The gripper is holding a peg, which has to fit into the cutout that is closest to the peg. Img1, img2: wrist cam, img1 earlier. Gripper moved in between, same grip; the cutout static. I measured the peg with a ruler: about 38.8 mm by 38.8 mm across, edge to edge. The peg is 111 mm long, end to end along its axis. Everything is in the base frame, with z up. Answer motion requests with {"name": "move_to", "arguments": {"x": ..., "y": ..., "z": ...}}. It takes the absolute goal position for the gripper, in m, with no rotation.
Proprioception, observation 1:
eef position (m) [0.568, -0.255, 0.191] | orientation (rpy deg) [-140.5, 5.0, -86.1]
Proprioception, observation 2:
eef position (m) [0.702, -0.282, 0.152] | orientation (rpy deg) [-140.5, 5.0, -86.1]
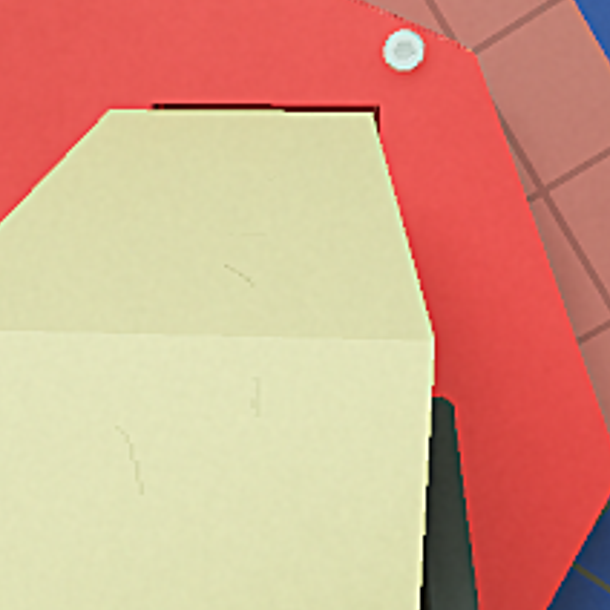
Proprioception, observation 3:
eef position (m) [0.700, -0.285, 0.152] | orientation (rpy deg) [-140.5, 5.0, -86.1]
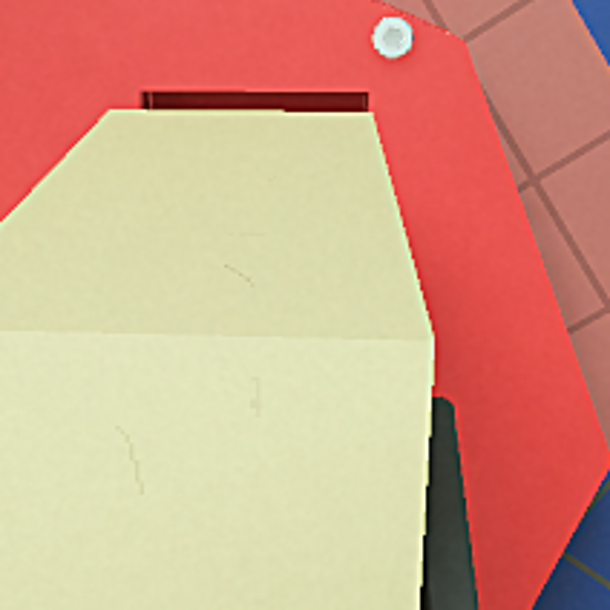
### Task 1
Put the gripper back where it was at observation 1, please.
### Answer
{"name": "move_to", "arguments": {"x": 0.568, "y": -0.255, "z": 0.191}}
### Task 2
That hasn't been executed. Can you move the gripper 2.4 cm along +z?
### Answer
{"name": "move_to", "arguments": {"x": 0.700, "y": -0.285, "z": 0.176}}
